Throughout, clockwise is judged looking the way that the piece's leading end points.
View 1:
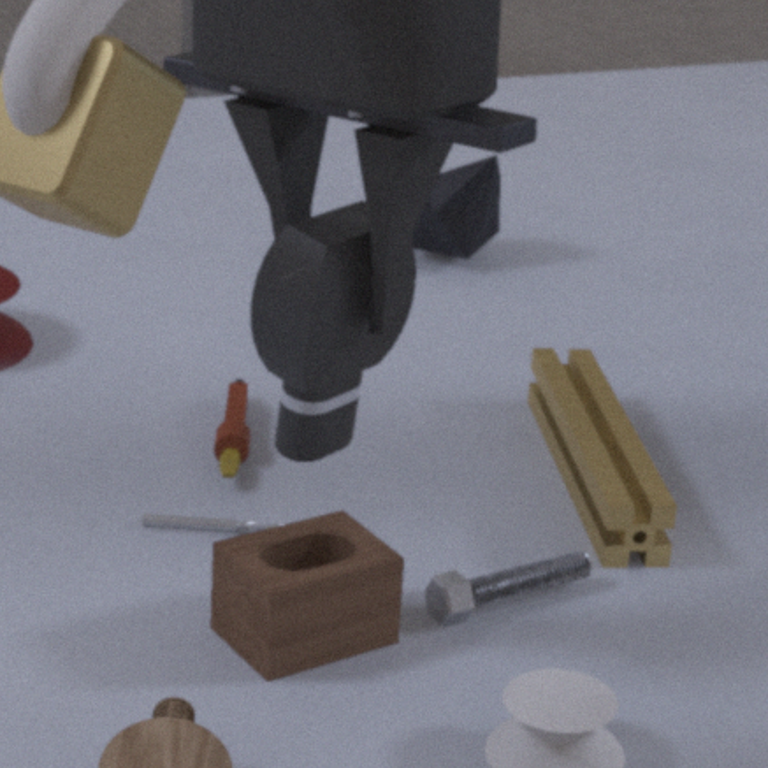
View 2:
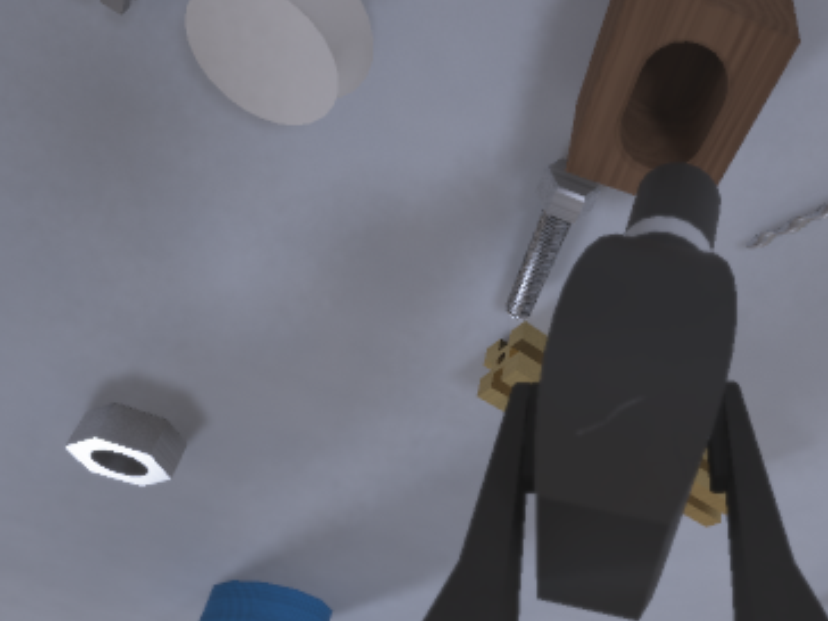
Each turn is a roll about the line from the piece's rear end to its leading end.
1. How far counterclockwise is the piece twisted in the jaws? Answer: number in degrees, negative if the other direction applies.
-6.0
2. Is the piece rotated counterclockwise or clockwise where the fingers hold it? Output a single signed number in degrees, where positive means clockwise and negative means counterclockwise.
6.0
